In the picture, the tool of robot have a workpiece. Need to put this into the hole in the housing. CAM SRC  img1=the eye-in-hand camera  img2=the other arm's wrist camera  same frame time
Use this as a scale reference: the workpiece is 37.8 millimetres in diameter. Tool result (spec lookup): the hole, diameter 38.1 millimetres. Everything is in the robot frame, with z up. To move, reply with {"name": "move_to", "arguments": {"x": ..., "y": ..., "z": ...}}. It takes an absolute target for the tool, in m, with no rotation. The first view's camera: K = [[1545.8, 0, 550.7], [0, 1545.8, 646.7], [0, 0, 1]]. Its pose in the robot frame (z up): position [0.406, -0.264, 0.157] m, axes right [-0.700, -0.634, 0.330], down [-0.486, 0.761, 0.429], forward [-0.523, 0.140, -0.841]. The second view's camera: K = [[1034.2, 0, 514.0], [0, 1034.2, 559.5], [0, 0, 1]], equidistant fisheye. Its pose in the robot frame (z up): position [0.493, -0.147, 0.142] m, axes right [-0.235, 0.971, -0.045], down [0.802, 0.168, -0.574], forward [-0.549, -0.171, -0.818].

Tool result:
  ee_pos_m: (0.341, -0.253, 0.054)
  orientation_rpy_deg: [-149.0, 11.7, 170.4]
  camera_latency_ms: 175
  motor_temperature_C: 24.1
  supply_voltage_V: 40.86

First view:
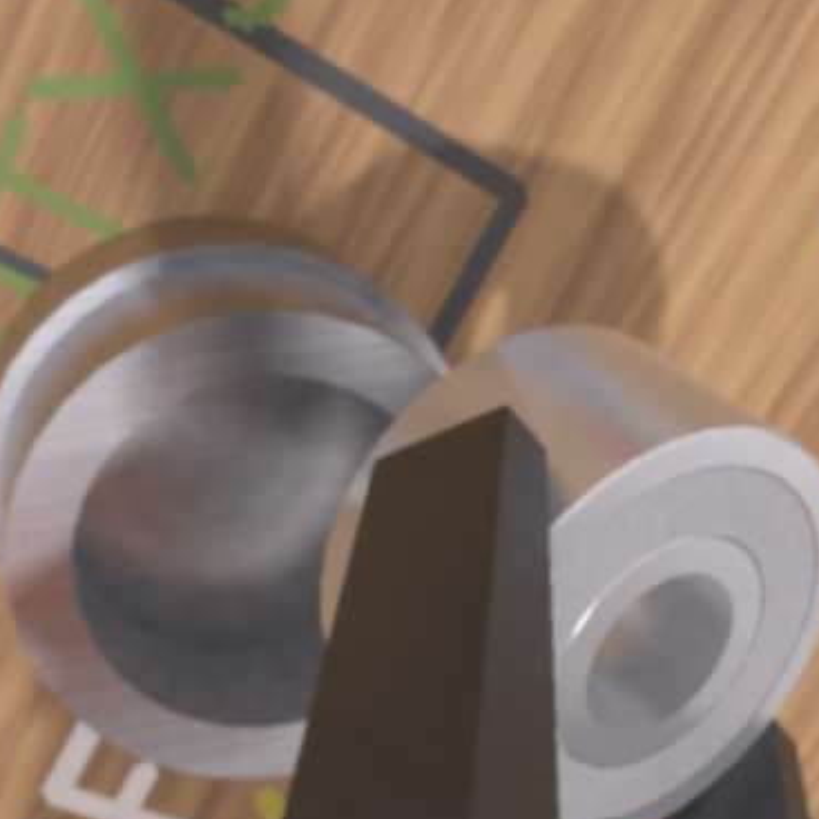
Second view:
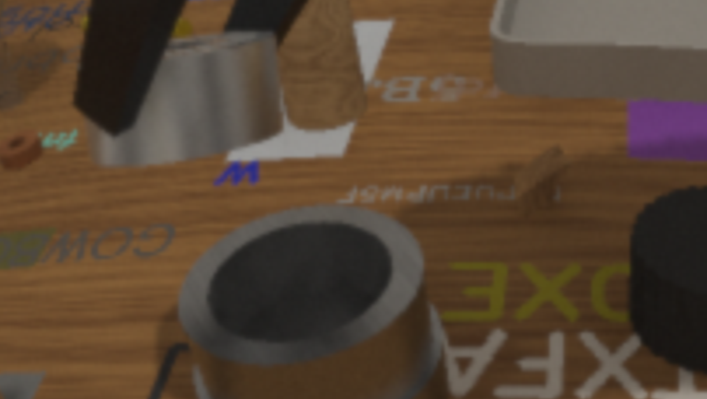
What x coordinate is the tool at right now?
0.341 m

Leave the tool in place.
{"name": "move_to", "arguments": {"x": 0.341, "y": -0.253, "z": 0.054}}

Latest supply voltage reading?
40.86 V
